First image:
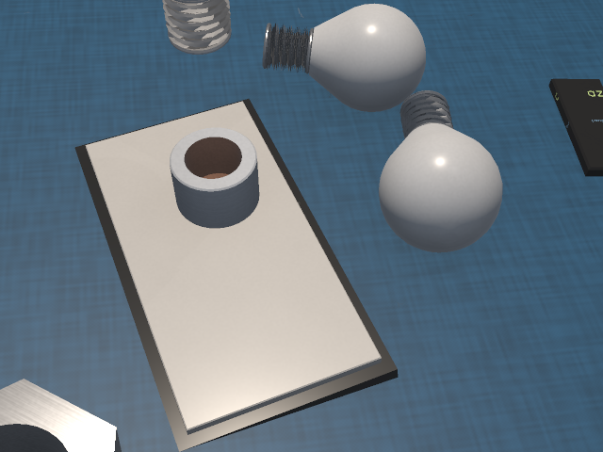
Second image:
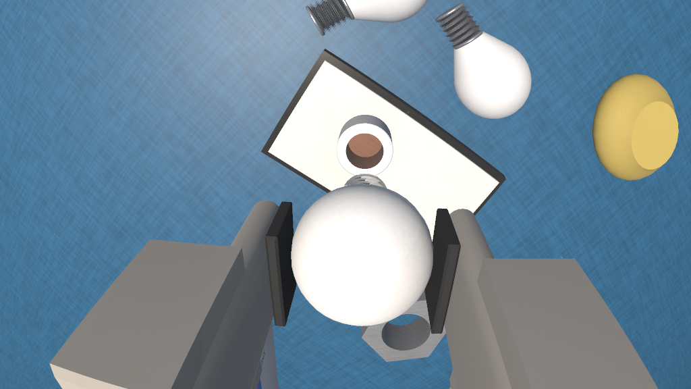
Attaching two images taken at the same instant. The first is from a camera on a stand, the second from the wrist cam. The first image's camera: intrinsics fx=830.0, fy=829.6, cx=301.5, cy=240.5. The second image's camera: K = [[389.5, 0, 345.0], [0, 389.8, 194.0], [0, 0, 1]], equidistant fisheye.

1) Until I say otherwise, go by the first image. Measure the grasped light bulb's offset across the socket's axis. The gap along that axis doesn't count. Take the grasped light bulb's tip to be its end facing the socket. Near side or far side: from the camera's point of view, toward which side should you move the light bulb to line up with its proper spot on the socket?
Far side

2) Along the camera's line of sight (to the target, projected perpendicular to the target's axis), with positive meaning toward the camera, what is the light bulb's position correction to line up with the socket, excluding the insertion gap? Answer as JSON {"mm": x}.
{"mm": -1}
